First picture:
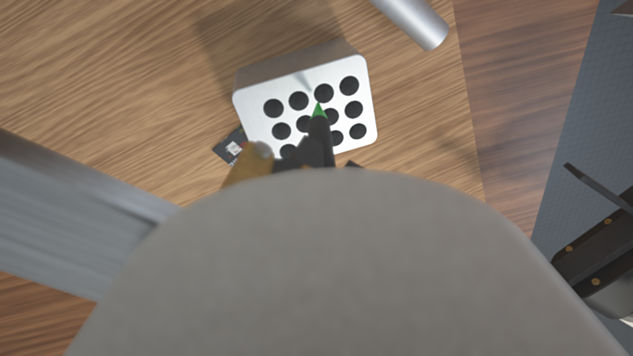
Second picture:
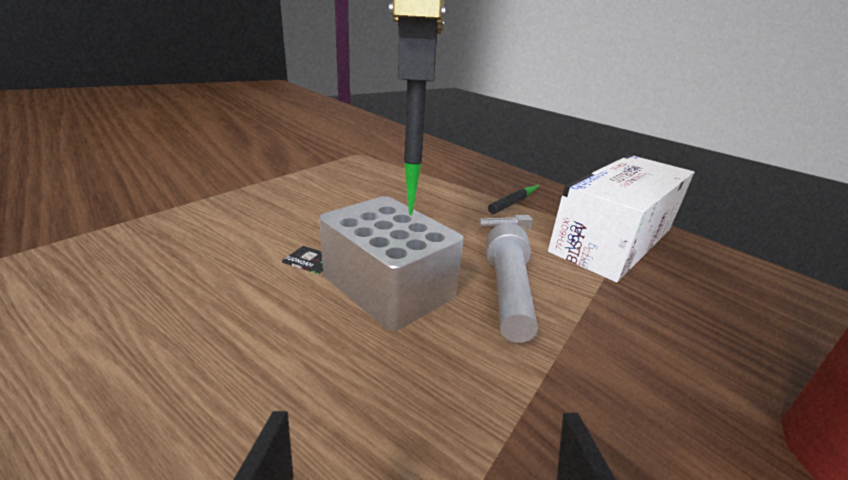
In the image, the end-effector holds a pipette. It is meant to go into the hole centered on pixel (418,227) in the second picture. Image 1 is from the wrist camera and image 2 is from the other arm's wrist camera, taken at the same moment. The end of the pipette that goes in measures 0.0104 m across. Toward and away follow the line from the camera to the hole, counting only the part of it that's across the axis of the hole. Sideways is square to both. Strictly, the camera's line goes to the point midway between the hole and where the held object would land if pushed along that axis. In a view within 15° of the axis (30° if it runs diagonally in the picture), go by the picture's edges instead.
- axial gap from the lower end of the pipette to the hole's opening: 7.2 mm
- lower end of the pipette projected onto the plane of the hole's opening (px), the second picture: (409, 225)
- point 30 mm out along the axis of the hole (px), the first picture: (334, 114)
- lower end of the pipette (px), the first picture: (317, 104)
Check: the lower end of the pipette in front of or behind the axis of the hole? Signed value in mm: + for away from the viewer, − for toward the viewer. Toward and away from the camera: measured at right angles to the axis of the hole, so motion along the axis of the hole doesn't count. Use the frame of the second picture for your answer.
2.4
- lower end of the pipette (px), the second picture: (410, 215)
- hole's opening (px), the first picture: (324, 93)
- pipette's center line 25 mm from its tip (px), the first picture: (318, 119)
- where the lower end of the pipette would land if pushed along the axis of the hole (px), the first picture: (316, 99)
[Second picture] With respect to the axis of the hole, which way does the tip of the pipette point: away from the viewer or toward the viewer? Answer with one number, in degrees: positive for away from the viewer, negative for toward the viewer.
-9
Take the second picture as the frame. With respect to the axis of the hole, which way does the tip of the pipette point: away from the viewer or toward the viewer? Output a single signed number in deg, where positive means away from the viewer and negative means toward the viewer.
-9
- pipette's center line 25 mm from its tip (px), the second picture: (412, 175)
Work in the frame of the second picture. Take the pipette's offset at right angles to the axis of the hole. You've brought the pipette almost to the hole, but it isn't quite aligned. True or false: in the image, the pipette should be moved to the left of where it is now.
False
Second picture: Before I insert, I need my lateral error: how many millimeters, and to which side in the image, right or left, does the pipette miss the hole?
5.2 mm, left
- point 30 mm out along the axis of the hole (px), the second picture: (421, 183)
